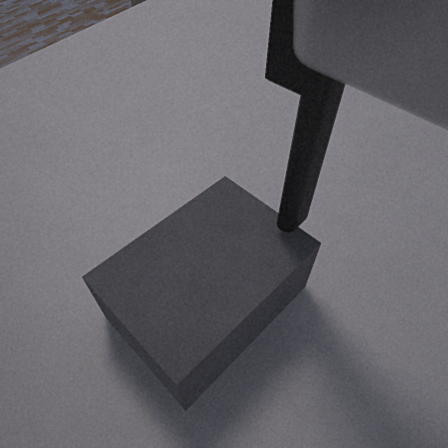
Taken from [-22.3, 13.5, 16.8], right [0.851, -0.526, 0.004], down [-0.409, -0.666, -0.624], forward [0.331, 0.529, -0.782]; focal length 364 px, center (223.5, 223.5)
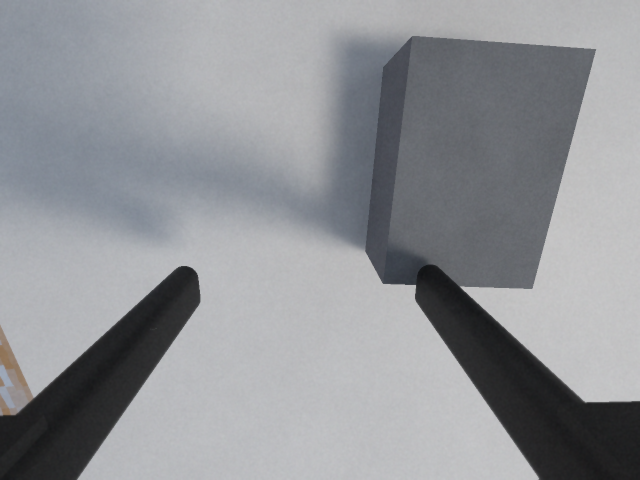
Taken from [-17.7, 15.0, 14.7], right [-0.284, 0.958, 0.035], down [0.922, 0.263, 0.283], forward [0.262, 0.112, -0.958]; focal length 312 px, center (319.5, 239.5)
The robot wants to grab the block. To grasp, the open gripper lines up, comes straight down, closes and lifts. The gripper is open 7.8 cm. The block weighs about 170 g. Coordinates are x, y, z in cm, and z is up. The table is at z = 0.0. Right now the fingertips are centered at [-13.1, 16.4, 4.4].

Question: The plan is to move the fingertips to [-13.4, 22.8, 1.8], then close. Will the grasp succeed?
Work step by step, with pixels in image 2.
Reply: Open fingertips: [360, 293] and [526, 291]
Their height above the table: 1.8 cm
Way in: clear.
Between the pads: nothing. They close 0.3 cm to the side of it.
Answer: No.
